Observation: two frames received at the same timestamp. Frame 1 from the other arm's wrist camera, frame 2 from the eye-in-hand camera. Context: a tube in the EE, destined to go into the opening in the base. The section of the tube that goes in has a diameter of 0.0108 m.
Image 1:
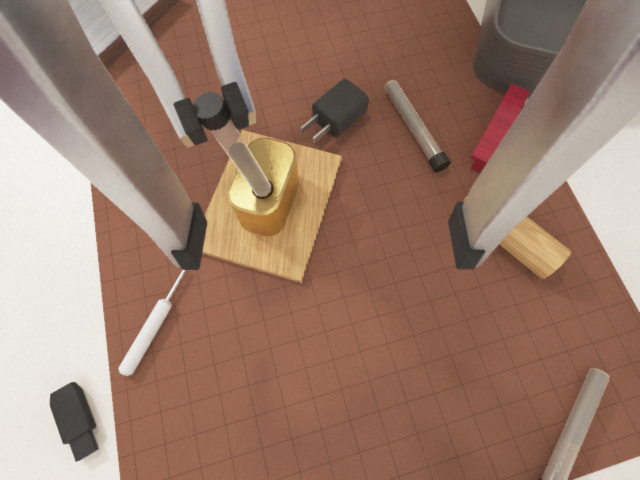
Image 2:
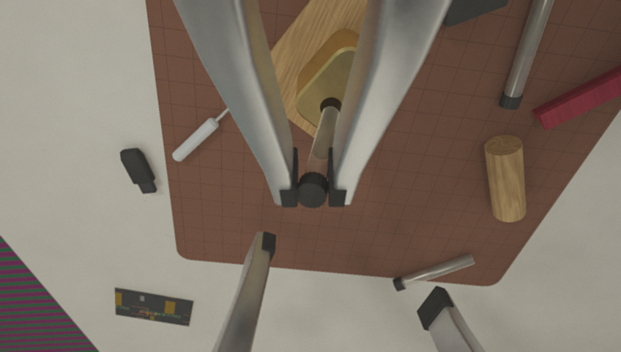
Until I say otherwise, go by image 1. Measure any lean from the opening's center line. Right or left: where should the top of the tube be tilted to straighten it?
right

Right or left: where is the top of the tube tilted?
left

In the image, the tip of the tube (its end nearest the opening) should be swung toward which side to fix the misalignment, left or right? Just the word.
left

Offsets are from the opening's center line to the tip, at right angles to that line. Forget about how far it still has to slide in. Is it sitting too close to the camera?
Yes

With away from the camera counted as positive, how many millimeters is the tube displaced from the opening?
-2.3 mm

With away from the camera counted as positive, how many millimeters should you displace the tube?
2.3 mm
